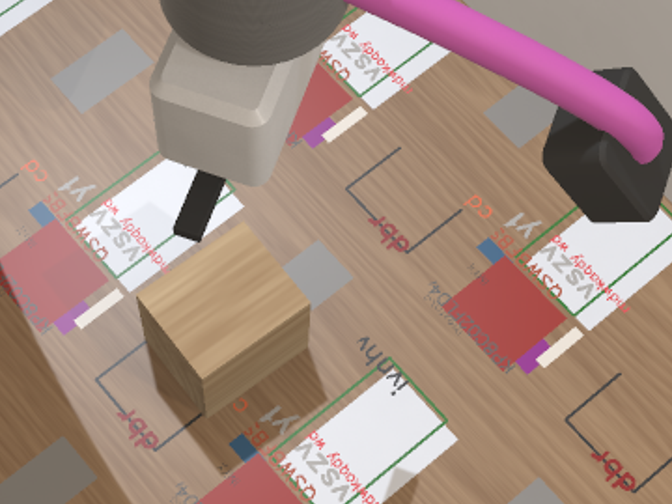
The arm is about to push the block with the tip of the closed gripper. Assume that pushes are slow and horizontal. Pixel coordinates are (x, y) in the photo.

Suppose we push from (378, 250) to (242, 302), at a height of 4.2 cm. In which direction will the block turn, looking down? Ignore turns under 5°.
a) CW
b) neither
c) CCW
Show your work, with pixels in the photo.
In the photo, it goes mostly left.
The center of mass is at (224, 321). Projected to the push's height, it's at (224, 310).
The push's line passes through the center of mass.
Pushing left, through the center of mass, slides it with almost no turn.
Answer: b
